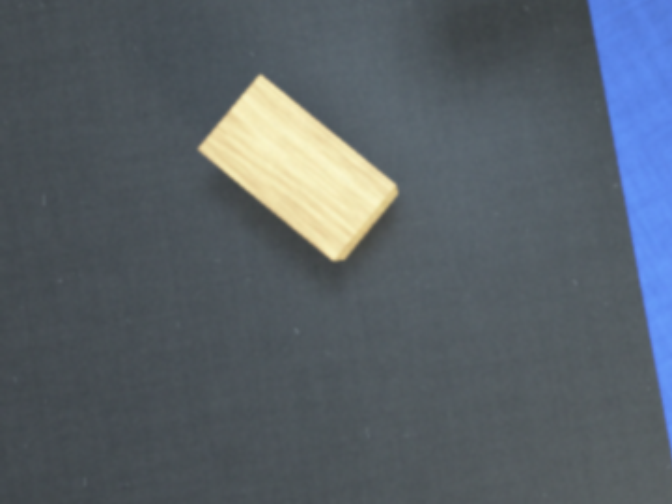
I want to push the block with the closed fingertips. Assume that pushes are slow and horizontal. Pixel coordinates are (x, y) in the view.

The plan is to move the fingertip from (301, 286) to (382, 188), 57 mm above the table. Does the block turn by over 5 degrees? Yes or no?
Yes
